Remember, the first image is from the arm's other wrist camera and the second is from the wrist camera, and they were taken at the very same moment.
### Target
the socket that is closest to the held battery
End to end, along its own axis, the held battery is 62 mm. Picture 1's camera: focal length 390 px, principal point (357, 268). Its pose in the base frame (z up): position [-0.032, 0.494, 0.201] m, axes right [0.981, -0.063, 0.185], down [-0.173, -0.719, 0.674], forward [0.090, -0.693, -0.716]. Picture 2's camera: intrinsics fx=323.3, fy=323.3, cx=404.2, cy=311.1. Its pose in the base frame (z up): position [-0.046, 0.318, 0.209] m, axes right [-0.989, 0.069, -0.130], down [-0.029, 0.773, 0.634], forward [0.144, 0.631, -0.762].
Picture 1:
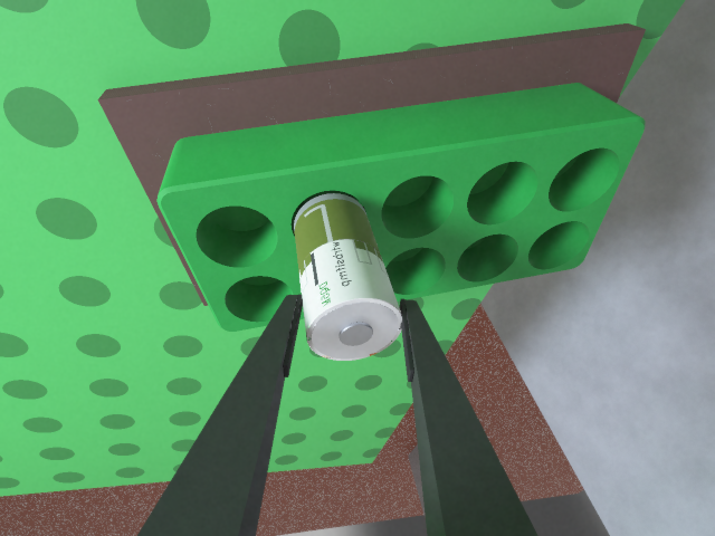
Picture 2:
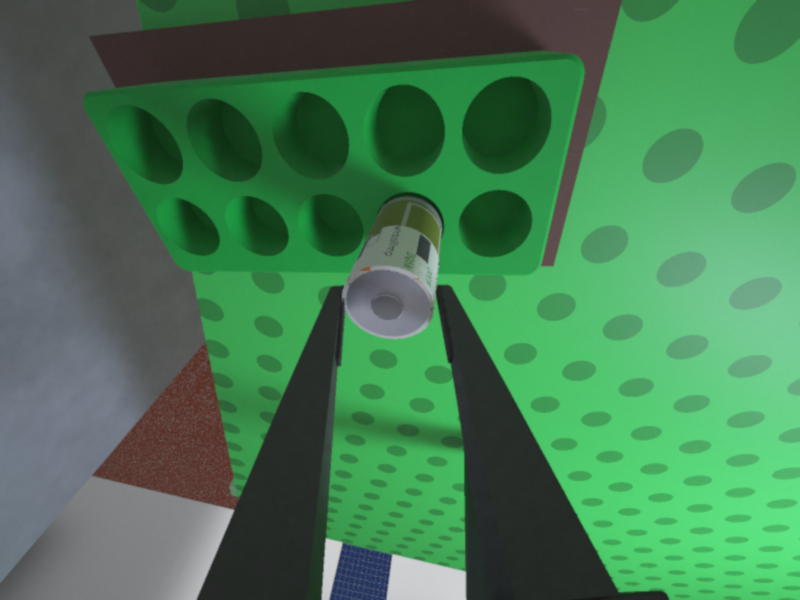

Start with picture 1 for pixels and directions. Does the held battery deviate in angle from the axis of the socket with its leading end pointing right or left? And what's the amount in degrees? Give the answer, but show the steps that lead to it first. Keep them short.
Leading end at (331, 224)
50 mm back along its center line: (350, 308)
If it were straight, that would be at (350, 308)
The difference has a component of 0.1 px right
At about 2.82 px/mm, that's 0.1 / 2.82 = 0.0 mm
Its back end leans asin(0.0 / 50) = 0° that way
Answer: 0 degrees
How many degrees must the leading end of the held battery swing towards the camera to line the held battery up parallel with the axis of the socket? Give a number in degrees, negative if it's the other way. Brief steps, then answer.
If it were straight, the held battery would be seen about 37° from end-on
It's seen about 37° from end-on
Its back end leans 37 - 37 = 0°
Answer: 0
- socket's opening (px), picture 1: (329, 223)
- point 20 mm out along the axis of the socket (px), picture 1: (336, 252)
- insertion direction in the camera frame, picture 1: [-0.18, -0.67, 0.72]
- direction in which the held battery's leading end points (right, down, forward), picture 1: [-0.18, -0.67, 0.72]
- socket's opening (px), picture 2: (409, 226)
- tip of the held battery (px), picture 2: (408, 229)
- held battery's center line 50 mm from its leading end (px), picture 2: (392, 287)
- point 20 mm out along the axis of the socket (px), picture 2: (404, 245)
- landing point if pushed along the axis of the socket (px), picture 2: (408, 227)
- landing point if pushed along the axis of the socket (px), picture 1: (330, 222)
